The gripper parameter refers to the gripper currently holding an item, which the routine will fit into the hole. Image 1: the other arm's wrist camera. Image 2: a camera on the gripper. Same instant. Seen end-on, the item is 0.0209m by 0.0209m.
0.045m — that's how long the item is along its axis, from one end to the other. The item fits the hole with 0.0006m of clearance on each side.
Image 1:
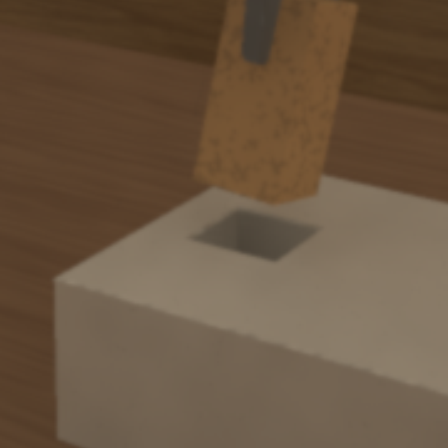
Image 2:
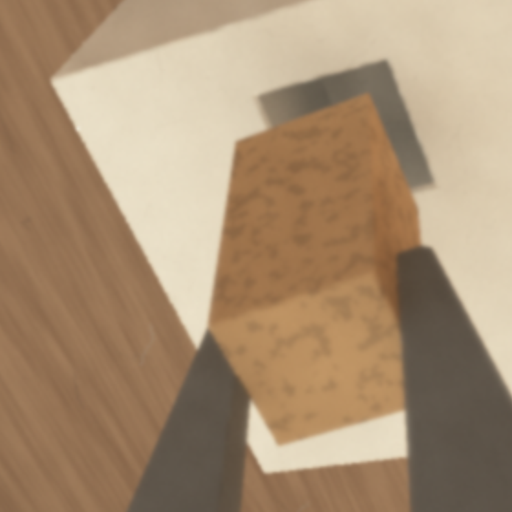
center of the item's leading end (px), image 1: (255, 188)
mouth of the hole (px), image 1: (255, 232)
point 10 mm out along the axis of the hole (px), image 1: (257, 191)
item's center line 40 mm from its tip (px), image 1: (291, 13)
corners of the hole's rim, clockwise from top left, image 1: (188, 237), (238, 207), (320, 227), (274, 260)
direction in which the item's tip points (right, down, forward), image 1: [-0.20, 0.96, 0.20]
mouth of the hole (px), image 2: (345, 141)
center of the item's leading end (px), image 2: (328, 174)
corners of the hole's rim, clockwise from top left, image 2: (256, 96), (386, 61), (434, 185), (308, 212)
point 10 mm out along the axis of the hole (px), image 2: (330, 173)
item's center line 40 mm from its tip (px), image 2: (324, 341)
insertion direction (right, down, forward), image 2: [0.27, -0.58, 0.77]
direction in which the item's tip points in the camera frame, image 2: [0.05, -0.59, 0.81]
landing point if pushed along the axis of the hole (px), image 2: (344, 138)
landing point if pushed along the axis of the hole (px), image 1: (254, 232)
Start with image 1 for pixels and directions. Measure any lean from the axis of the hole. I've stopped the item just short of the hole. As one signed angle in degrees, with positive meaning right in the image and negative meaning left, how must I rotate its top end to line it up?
-9°
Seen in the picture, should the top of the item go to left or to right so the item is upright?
left
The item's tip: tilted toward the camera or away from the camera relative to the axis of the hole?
toward
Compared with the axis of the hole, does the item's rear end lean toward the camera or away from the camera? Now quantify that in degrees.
away, 9 degrees
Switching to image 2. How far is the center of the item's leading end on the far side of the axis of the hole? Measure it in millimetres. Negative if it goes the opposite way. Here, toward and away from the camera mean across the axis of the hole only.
0
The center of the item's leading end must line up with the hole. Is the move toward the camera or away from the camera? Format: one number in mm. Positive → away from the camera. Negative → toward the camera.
0
